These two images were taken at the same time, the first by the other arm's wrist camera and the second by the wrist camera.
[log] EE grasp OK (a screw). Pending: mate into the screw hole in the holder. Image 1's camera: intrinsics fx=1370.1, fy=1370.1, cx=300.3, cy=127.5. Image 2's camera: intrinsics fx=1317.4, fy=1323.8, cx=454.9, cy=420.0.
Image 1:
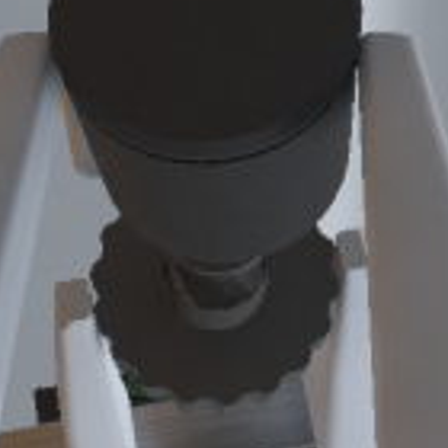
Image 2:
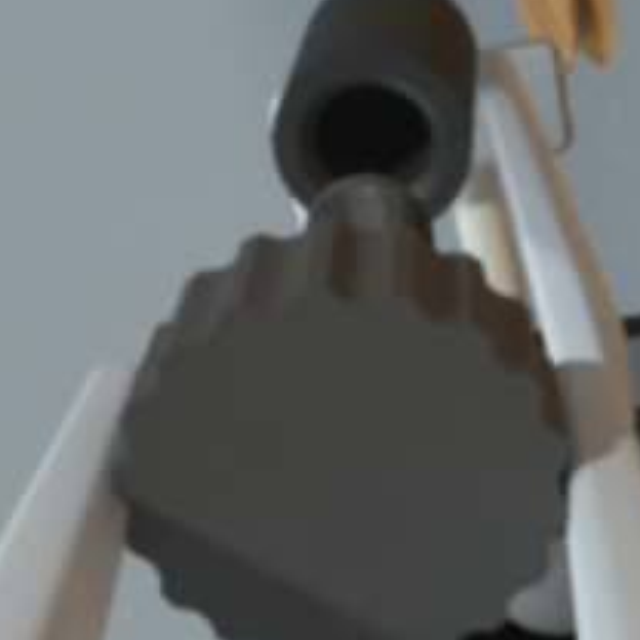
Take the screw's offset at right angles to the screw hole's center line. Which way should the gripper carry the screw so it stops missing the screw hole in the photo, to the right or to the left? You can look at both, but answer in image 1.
It should carry it to the right.
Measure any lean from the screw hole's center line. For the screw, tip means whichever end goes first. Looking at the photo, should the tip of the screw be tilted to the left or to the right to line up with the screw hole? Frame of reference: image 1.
To the left.
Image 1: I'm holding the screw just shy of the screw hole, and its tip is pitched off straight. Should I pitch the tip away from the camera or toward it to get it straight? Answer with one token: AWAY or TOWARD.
AWAY
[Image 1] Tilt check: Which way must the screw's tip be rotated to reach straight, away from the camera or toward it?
The tip must be rotated 5° away from the camera.
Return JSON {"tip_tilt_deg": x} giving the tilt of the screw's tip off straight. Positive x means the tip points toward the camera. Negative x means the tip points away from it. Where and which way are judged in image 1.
{"tip_tilt_deg": 5}
